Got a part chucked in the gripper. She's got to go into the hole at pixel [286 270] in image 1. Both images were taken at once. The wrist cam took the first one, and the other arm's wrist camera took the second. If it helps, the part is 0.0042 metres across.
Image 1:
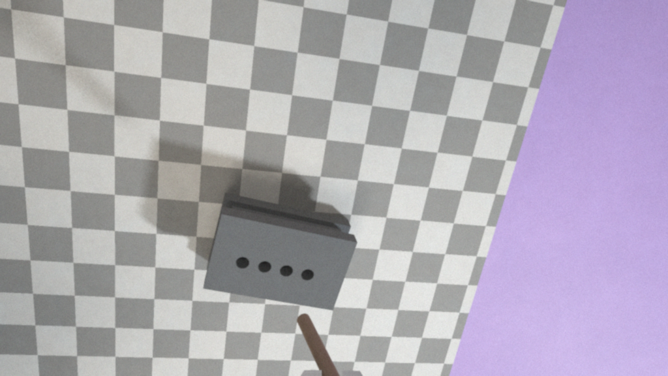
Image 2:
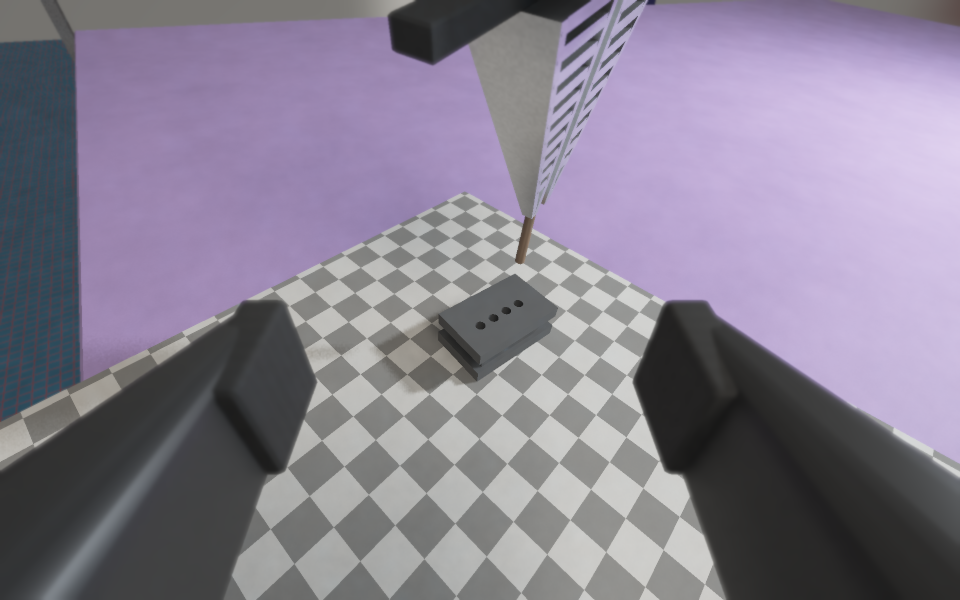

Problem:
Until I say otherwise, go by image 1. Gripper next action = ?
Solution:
Swing the part's rear end 10.9 deg to the left, pivoting on its tip. Move the part 3.5 mm to the left and 0.6 mm toward the viewer. Then slide it straight in.

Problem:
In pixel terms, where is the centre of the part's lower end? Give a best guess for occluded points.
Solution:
(302, 318)

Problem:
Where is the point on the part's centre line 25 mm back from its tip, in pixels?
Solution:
(328, 371)

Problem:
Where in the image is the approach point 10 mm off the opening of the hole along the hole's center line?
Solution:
(288, 286)

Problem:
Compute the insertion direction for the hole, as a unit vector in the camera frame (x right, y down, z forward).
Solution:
[-0.15, -0.38, 0.91]

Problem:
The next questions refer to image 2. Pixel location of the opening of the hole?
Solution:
(506, 310)

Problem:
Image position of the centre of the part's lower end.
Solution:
(519, 262)

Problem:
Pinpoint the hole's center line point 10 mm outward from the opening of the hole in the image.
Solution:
(509, 295)

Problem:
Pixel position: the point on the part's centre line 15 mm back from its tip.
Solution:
(526, 230)

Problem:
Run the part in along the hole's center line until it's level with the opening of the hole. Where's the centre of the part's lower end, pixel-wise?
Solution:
(510, 306)

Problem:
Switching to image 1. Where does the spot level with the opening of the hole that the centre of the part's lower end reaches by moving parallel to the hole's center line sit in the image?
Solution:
(296, 270)
